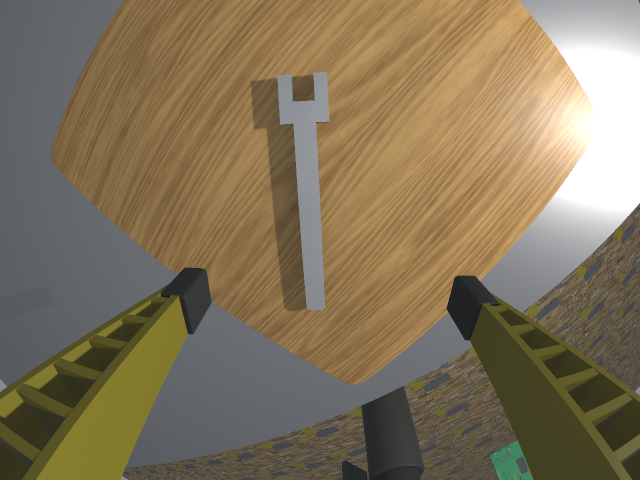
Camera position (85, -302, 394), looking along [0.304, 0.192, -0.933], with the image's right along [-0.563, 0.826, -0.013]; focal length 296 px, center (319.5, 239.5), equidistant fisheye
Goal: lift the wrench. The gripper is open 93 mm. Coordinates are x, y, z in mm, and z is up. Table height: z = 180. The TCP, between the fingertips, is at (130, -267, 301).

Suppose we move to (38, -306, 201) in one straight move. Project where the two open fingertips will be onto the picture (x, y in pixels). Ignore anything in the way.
(287, 68) and (429, 78)

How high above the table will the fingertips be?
21 mm

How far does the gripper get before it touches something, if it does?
All the way
